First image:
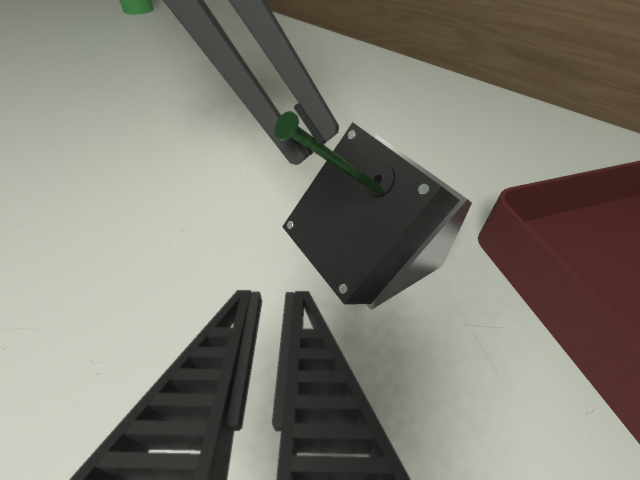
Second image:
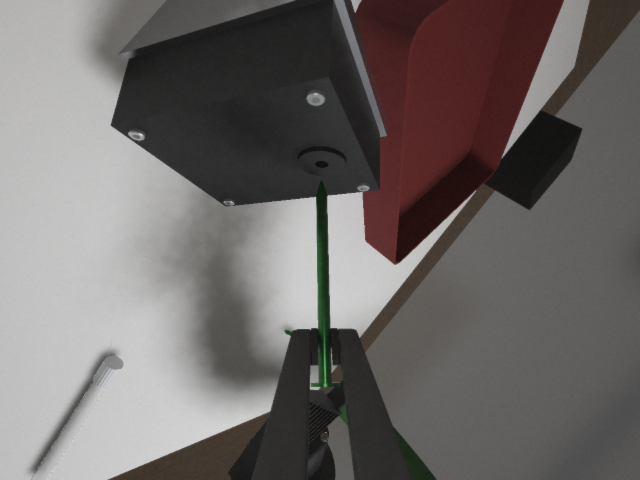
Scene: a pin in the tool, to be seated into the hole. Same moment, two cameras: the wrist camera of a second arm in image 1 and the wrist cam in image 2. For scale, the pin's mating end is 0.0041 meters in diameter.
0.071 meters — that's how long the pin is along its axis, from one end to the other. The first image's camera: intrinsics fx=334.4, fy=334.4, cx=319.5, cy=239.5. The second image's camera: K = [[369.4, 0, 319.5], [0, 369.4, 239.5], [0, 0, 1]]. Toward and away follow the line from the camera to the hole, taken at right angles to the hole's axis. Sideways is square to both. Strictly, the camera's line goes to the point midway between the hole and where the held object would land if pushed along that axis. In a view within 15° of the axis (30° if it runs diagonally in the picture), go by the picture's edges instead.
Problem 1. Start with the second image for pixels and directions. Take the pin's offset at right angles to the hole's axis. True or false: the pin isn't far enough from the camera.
False
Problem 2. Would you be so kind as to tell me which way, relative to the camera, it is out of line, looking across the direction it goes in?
Away from the camera
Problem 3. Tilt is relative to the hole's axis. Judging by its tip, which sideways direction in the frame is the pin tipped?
Left
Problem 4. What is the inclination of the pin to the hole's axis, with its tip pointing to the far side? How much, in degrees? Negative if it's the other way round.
1
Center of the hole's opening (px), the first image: (377, 179)
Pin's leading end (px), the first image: (383, 193)
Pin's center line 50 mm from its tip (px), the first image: (323, 151)
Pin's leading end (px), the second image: (321, 180)
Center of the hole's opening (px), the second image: (321, 164)
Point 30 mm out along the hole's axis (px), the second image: (316, 246)
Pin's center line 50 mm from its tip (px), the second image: (324, 317)
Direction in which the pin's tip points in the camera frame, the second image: [-0.02, -0.94, 0.33]
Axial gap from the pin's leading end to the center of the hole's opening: 1.6 mm
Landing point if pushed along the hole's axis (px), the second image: (321, 176)
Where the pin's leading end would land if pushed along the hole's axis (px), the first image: (384, 193)
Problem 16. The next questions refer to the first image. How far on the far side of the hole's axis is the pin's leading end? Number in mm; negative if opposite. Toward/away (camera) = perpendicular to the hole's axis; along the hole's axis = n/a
-7.8
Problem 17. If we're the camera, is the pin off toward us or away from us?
toward us
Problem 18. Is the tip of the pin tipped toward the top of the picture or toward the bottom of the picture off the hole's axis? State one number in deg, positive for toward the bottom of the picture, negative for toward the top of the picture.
4
